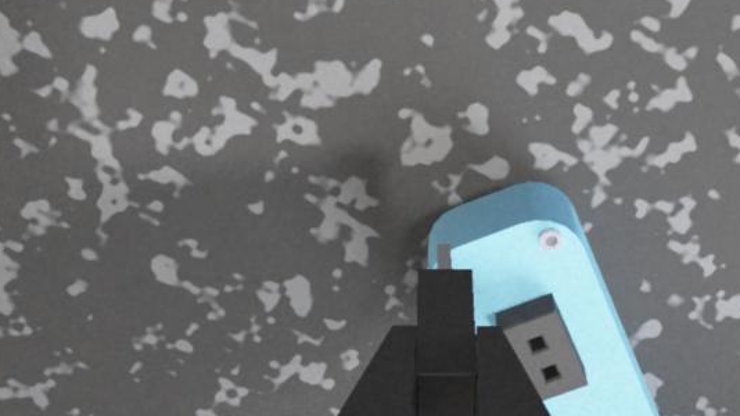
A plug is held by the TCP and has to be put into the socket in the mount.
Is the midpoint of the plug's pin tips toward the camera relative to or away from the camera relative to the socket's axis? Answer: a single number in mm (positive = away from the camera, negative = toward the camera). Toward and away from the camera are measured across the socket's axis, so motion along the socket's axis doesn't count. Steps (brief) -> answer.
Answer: Tip at [443, 266], socket at [543, 359]
Gap along the axis ≈ 18.0 mm
Pushed straight in, it lands at [443, 219]
Its miss has a component of 148.9 px toward the camera
Scale that way ≈ 4.22 px/mm
Offset = 148.9 / 4.22 = 35.3 mm
=> -35.3
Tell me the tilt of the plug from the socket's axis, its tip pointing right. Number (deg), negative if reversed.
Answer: 1
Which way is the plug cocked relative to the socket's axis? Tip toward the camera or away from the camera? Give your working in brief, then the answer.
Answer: Tip at [443, 266]
30 mm back along its center line: [445, 394]
If it were straight, that would be at [444, 367]
The difference has a component of 28.0 px away from the camera
At about 5.33 px/mm, that's 28.0 / 5.33 = 5.3 mm
Its tail end leans asin(5.3 / 30) = 10° that way, so its tip points toward the camera
=> Toward
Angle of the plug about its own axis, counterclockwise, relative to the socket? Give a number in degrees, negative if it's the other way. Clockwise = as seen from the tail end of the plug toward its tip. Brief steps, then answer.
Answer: Across its tip, its midline runs from [437, 266] to [450, 266]
Matched to the socket, that would run from [437, 268] to [450, 264]
So it's rolled about 24° clockwise
=> -24
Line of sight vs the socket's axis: 36°
